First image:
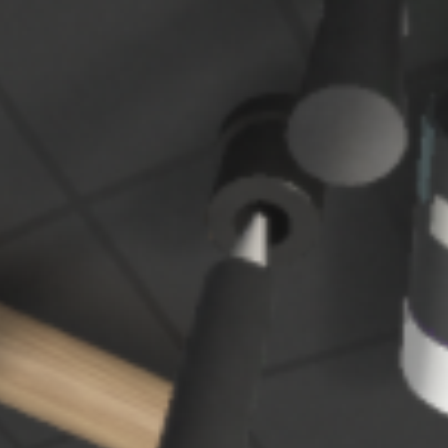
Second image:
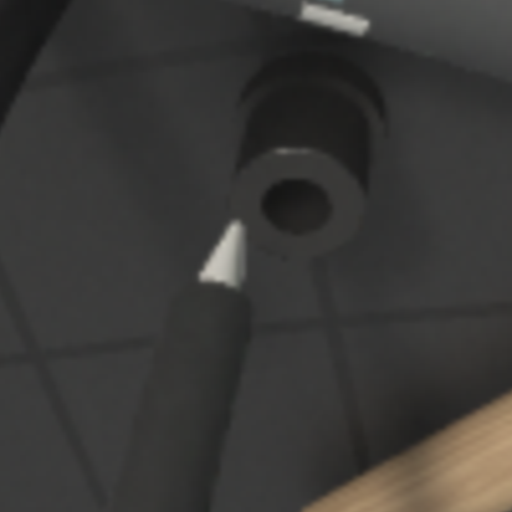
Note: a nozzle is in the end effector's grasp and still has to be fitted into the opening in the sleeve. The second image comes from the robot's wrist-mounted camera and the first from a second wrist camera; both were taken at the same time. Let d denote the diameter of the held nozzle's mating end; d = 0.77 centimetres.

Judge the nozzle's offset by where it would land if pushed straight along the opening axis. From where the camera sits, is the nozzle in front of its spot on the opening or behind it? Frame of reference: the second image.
in front

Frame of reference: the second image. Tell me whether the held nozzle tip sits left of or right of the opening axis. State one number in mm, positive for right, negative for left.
-8
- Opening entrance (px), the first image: [262, 224]
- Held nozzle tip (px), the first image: [258, 218]
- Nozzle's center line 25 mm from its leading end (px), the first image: [235, 308]
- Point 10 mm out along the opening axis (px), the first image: [255, 258]
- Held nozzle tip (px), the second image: [236, 226]
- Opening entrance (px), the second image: [296, 206]
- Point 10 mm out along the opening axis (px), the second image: [289, 246]
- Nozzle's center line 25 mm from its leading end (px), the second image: [204, 340]
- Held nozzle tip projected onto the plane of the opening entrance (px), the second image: [244, 190]
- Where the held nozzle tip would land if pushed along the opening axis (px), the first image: [265, 187]

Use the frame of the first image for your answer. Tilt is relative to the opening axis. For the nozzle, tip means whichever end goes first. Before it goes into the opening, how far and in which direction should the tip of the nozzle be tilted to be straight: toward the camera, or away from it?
2° toward the camera

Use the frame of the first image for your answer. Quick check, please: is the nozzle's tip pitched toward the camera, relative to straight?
No
